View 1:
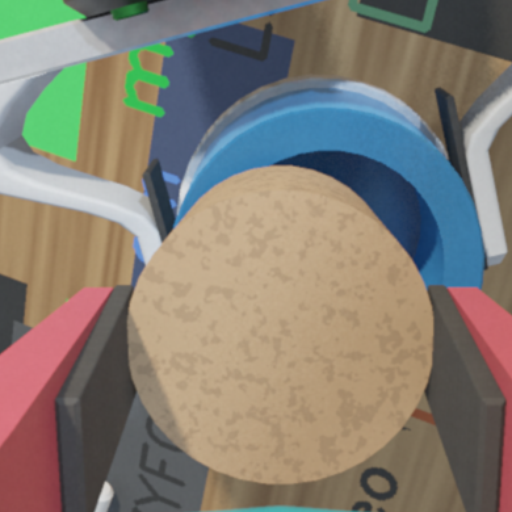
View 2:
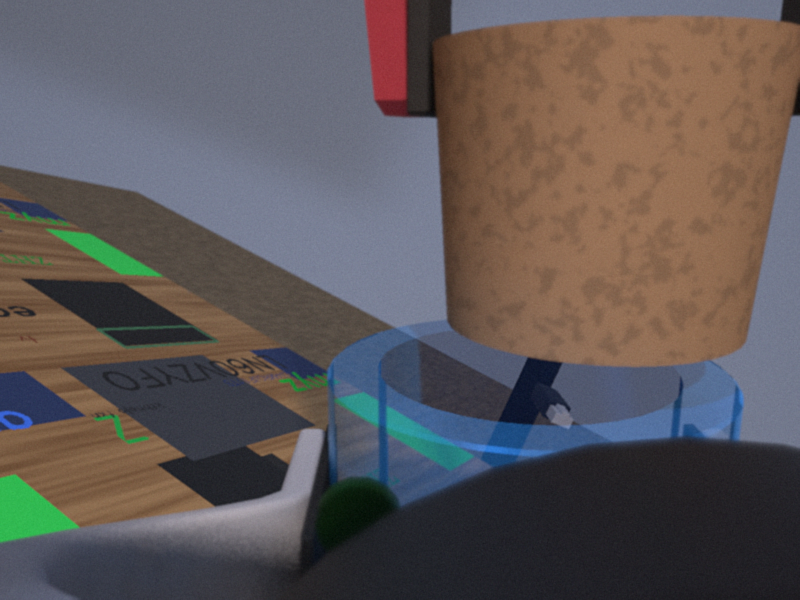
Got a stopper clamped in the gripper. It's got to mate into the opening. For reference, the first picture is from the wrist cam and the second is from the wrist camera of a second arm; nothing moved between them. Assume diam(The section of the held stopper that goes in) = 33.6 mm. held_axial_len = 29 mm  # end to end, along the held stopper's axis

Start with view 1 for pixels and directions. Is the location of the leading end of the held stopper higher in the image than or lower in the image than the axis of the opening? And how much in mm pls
0.1 mm lower
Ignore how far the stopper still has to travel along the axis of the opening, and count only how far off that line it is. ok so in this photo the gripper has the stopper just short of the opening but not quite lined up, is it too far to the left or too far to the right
too far to the left
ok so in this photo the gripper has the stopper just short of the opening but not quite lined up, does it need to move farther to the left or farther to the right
farther to the right
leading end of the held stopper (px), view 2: (589, 321)
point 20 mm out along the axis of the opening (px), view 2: (533, 191)
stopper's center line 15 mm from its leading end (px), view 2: (598, 184)
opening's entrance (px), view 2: (525, 366)
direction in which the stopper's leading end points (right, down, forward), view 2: [0.00, 0.97, 0.24]
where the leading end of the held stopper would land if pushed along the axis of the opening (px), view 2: (585, 370)
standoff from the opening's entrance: 5.8 mm
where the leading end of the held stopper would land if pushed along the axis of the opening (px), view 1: (280, 268)
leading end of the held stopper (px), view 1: (280, 278)
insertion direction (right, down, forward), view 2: [0.00, 0.97, 0.24]
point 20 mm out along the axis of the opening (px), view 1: (333, 305)
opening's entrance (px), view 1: (327, 267)
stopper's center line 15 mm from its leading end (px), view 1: (280, 308)
